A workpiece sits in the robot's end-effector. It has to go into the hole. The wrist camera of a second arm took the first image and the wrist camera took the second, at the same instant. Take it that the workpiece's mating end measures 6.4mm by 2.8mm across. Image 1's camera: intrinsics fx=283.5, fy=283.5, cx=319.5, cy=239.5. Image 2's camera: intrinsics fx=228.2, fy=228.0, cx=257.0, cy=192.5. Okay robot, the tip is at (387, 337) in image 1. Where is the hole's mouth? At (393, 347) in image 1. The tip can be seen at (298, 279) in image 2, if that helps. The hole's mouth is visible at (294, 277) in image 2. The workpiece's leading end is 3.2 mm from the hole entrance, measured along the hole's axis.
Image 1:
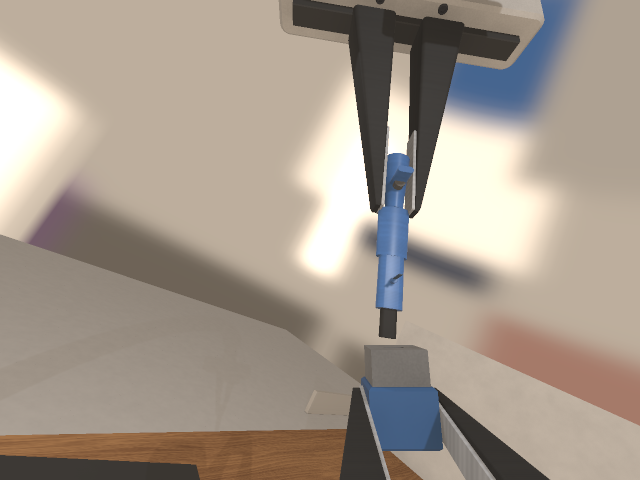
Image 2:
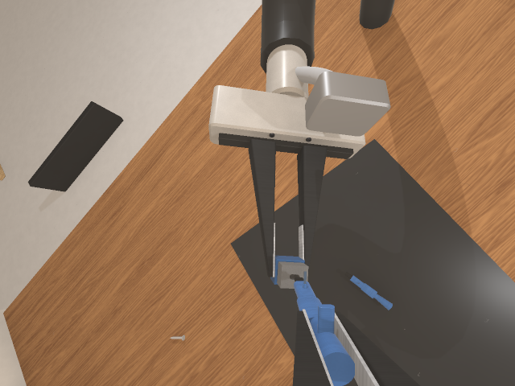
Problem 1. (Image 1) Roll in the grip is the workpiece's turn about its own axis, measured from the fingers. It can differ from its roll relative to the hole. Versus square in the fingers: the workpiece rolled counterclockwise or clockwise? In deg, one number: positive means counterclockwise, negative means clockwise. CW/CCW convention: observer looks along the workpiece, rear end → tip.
0

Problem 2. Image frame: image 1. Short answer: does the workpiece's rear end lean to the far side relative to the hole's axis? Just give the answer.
yes

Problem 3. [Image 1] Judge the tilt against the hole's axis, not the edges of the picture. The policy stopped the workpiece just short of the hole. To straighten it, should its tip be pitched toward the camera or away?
Its tip should be pitched away from the camera.

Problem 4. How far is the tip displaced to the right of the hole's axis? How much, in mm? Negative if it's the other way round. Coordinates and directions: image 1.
-2

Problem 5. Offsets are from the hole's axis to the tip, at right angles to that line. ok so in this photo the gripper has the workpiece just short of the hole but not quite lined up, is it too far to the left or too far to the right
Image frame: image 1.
too far to the left

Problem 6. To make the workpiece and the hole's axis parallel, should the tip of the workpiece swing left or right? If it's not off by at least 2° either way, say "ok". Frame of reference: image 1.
right

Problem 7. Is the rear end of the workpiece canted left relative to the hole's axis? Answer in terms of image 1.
no
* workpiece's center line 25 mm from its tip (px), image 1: (390, 272)
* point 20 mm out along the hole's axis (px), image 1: (390, 291)
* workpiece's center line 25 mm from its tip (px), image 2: (306, 295)
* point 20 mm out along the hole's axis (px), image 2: (304, 286)
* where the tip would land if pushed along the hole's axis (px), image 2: (297, 277)
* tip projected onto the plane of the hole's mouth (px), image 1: (387, 347)

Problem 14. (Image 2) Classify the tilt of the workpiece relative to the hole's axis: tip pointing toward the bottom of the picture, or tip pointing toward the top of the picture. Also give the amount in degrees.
5° up
